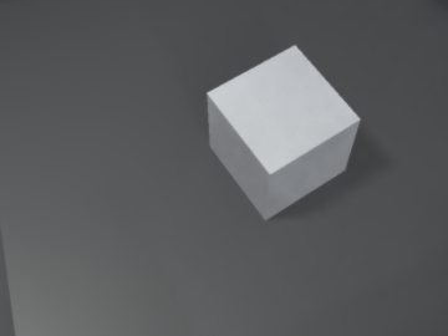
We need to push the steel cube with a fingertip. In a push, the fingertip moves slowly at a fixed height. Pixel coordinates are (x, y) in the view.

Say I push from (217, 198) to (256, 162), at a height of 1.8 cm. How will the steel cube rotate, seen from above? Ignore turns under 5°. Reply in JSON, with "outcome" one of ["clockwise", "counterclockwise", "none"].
{"outcome": "none"}
